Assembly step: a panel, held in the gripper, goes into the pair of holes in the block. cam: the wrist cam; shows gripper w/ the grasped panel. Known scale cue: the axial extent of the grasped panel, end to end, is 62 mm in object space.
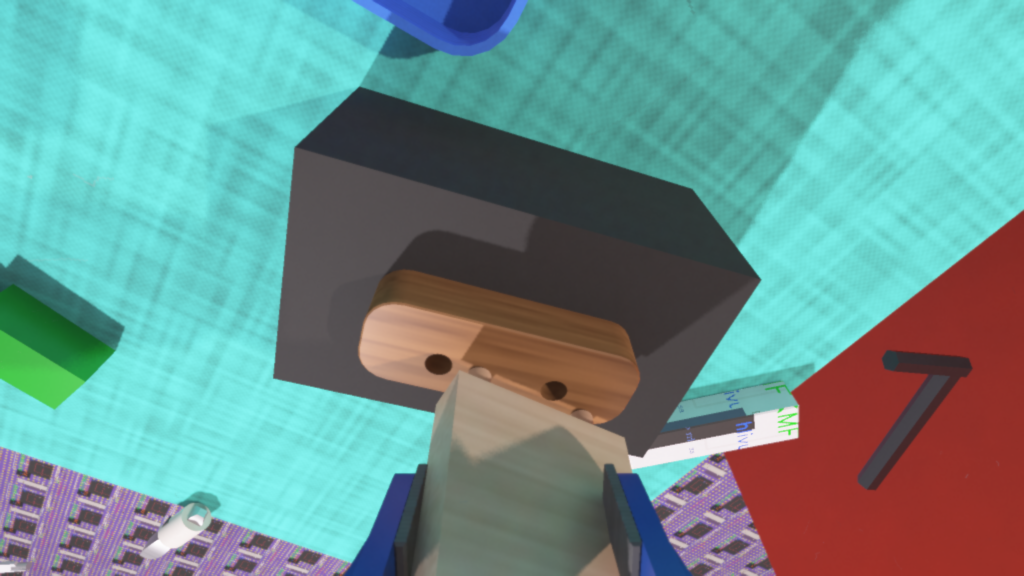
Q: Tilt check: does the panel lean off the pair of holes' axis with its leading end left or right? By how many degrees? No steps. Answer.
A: 0 deg
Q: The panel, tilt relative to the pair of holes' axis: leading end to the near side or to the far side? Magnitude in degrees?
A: 0 deg
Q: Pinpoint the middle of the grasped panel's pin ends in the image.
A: (531, 396)
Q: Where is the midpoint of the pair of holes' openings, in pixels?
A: (497, 378)
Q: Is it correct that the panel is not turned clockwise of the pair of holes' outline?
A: No
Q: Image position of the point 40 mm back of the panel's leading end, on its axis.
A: (538, 540)
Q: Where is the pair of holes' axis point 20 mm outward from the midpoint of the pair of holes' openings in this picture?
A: (495, 438)
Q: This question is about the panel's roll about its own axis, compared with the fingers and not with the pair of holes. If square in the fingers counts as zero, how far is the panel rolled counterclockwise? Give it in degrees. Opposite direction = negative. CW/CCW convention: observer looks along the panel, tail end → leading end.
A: -29
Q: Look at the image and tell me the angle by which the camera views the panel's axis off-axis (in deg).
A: 44 deg
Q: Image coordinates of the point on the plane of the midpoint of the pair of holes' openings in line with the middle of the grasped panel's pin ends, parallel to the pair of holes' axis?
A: (531, 396)
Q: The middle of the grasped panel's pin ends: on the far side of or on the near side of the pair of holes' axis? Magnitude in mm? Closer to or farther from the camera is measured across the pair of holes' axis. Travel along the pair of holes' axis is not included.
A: far side, 6.5 mm
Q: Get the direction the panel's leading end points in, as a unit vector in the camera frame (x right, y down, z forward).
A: [0.00, -0.54, 0.84]
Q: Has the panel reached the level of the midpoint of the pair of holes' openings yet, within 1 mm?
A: yes
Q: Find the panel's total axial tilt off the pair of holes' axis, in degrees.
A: 0 deg
